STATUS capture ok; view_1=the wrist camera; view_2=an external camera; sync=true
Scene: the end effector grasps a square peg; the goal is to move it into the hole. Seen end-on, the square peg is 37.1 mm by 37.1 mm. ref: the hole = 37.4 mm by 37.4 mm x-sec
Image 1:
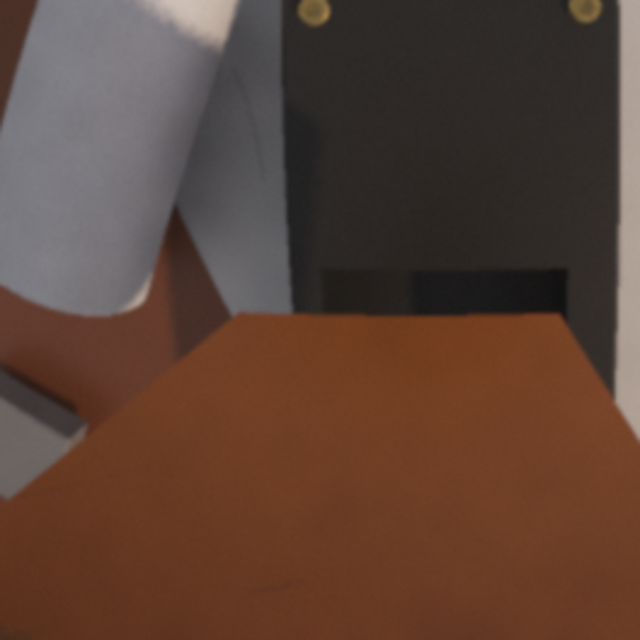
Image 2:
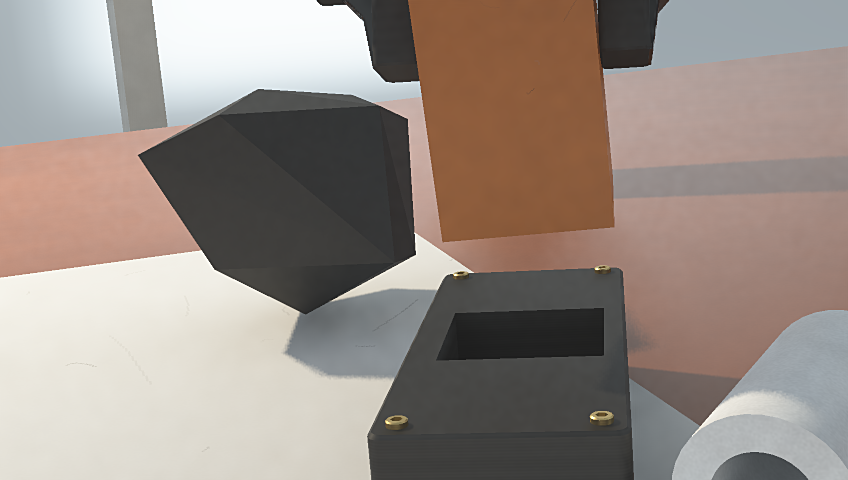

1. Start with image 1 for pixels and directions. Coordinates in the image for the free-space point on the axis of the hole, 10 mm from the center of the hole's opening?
(443, 410)

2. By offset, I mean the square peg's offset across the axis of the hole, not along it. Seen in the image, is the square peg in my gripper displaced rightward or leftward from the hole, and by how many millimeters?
Leftward, 4 mm

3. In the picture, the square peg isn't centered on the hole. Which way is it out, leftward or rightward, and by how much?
Leftward, 4 mm

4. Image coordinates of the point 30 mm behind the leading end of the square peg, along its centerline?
(383, 596)

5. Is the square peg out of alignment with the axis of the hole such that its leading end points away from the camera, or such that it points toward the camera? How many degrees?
away, 7 degrees

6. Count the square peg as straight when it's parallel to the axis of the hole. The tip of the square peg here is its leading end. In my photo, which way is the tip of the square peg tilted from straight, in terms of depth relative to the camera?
Away from the camera

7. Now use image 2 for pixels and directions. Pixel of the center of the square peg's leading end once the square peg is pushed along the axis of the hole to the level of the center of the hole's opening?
(539, 336)

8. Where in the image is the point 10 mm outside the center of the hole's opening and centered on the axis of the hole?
(521, 292)

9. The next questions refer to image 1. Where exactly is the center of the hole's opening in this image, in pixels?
(446, 382)

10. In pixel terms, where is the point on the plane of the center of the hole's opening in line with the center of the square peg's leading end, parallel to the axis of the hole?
(421, 365)

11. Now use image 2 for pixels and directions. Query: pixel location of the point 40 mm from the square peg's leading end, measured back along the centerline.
(511, 34)

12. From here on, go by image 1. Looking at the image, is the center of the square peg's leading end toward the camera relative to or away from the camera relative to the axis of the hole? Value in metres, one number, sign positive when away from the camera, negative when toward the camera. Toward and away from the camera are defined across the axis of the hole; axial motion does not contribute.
-0.002

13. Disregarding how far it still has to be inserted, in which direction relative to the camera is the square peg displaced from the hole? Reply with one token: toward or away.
toward

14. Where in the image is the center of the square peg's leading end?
(401, 462)

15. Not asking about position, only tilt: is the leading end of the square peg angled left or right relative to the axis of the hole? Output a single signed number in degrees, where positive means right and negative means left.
-1

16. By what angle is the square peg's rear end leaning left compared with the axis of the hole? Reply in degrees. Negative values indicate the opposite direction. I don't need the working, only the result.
-1

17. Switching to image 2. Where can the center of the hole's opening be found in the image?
(524, 332)

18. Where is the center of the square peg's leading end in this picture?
(531, 207)

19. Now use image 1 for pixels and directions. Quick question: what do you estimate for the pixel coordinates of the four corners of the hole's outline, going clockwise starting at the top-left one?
(320, 268), (567, 268), (564, 480), (336, 478)

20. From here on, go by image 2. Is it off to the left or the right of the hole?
right

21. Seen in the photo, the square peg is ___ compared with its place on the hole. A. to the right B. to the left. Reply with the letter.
A

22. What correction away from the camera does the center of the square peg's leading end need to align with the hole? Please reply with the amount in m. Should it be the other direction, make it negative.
0.003

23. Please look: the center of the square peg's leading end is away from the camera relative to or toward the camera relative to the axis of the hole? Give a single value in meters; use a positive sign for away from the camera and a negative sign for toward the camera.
-0.003
